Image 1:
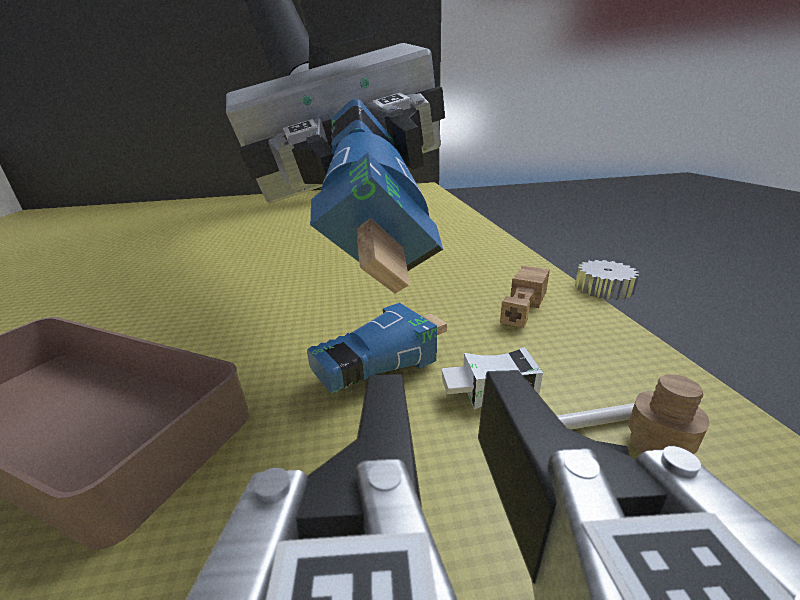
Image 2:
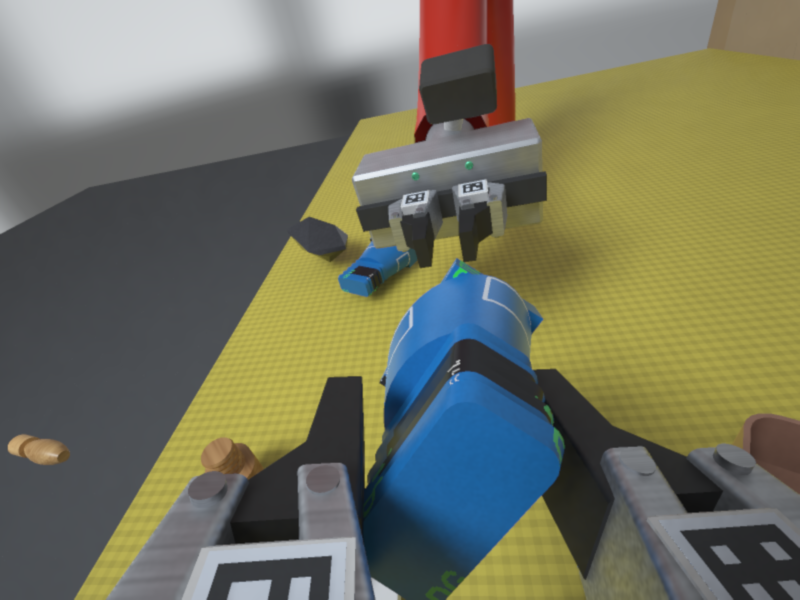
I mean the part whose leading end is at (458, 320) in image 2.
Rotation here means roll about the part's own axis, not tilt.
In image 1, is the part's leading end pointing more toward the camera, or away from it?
Toward
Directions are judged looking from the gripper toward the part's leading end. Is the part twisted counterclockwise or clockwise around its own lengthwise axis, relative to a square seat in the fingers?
Clockwise
